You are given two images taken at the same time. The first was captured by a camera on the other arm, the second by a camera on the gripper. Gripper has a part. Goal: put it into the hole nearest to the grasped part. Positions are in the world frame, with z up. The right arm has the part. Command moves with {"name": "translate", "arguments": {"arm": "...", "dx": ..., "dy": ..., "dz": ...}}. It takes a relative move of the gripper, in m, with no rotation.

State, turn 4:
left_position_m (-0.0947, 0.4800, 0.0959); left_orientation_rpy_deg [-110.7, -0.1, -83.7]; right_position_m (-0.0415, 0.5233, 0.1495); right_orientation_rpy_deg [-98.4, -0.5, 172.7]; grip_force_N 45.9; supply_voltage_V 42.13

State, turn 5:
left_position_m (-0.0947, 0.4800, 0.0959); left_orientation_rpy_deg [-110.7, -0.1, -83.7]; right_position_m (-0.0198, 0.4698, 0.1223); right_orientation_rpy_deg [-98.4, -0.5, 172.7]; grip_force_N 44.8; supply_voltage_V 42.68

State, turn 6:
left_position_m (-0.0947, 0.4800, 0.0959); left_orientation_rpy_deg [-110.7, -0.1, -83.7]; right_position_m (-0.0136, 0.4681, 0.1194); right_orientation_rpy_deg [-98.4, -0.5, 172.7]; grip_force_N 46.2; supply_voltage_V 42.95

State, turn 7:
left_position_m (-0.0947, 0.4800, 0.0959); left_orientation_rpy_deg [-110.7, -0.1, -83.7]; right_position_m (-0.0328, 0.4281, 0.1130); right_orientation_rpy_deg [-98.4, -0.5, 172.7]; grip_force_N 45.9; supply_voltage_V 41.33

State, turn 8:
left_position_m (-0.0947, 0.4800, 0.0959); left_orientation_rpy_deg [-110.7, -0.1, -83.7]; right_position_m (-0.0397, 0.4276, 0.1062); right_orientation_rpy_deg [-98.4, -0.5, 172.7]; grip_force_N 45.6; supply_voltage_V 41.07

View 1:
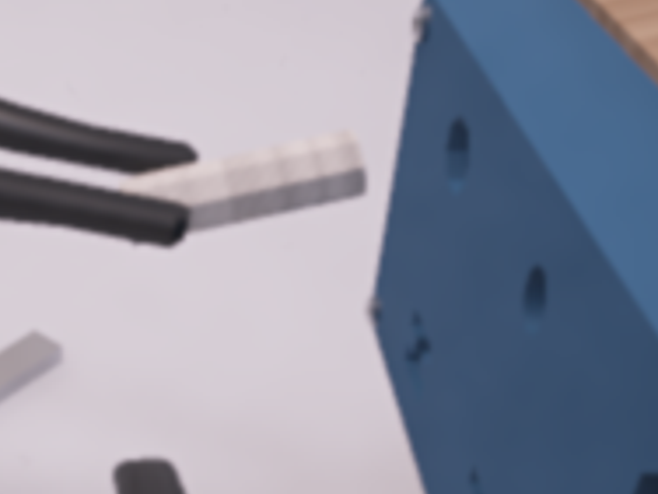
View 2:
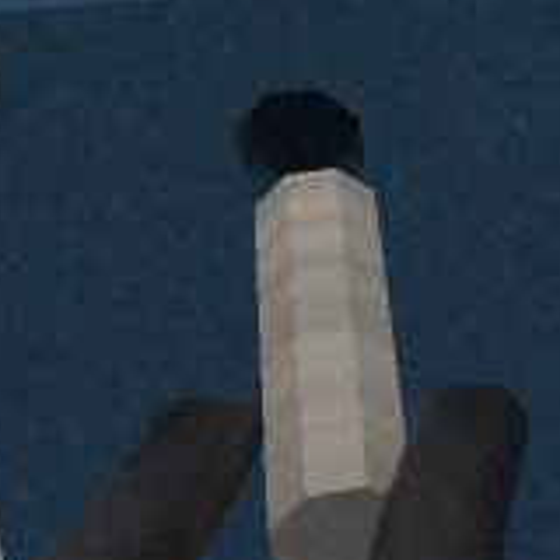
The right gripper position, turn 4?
(-0.0415, 0.5233, 0.1495)
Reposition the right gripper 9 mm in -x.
{"name": "translate", "arguments": {"arm": "right", "dx": -0.0090, "dy": 0.0000, "dz": 0.0000}}
